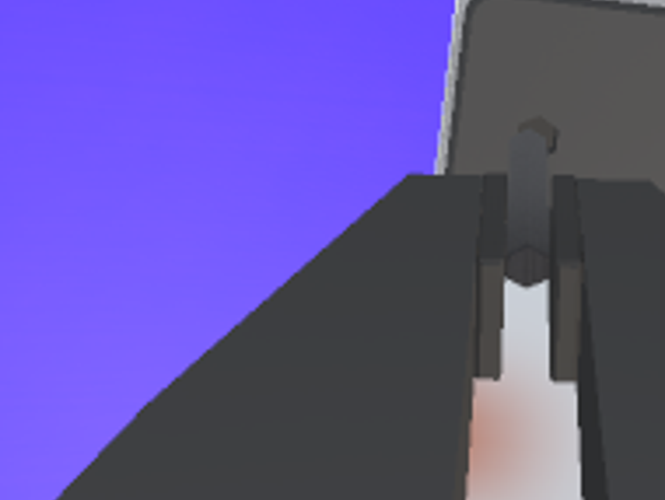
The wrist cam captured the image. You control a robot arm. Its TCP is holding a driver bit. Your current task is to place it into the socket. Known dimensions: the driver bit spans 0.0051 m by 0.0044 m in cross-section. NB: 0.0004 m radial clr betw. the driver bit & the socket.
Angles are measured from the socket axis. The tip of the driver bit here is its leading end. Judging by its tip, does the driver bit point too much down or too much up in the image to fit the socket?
up

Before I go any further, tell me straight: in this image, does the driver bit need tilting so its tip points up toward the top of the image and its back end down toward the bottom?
No

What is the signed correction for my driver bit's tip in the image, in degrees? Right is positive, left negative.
-2.4°

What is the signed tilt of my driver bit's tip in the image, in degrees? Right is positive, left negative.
2.4°

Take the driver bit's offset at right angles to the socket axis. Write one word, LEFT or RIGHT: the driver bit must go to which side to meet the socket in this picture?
RIGHT

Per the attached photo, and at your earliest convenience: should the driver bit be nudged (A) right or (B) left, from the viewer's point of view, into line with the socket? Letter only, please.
A
